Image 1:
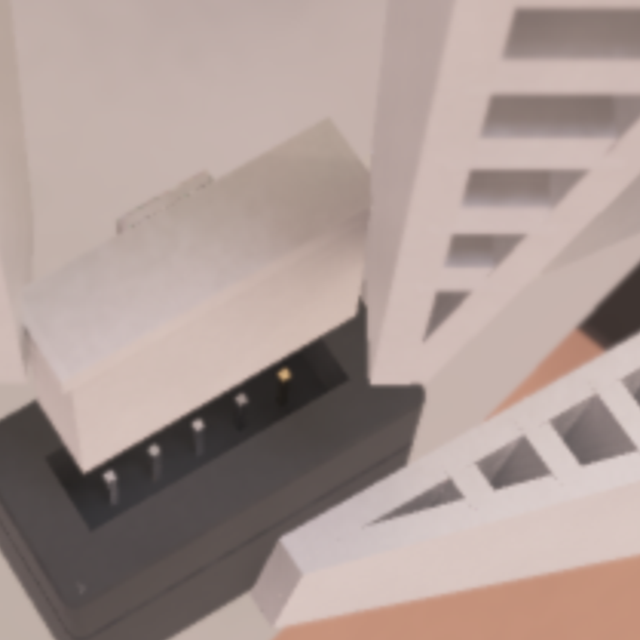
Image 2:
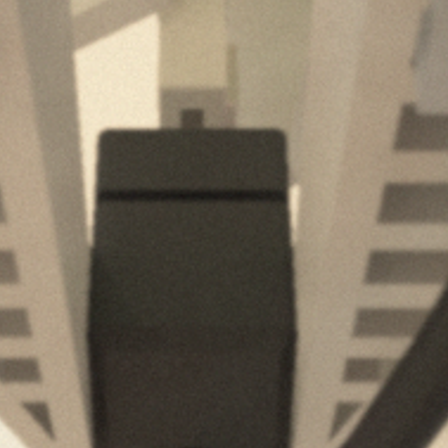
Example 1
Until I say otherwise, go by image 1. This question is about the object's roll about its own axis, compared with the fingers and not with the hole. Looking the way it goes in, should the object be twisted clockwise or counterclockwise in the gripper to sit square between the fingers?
It should be twisted clockwise in the gripper.

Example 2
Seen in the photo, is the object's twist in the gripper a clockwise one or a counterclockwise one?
It's a counterclockwise twist.
